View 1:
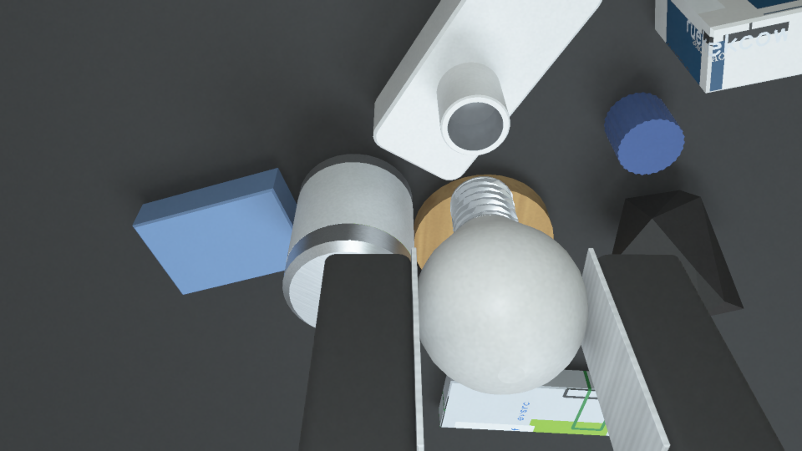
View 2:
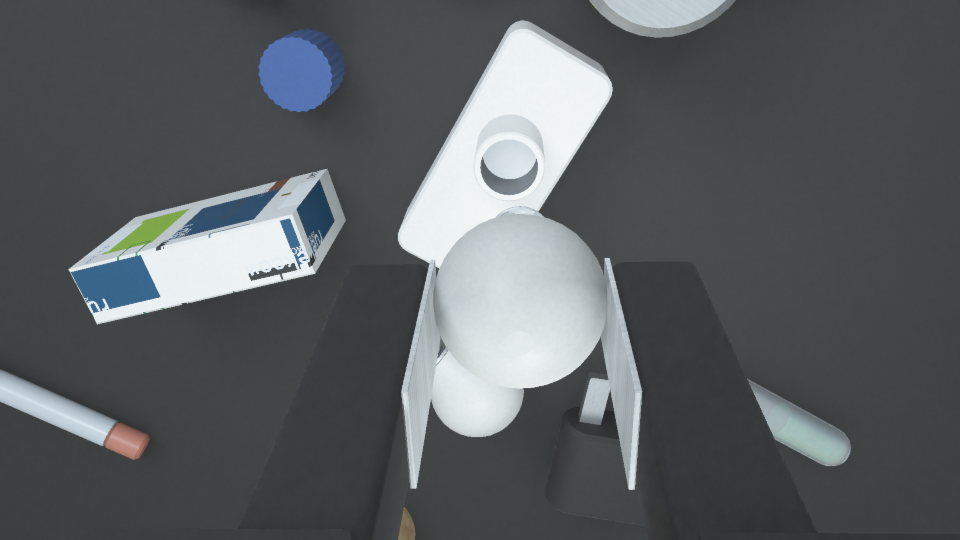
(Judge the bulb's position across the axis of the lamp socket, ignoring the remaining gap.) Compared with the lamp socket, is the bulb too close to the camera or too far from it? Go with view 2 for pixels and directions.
Too far
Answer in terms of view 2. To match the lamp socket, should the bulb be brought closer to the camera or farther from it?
Closer
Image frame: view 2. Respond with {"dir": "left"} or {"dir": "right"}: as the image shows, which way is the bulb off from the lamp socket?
{"dir": "right"}
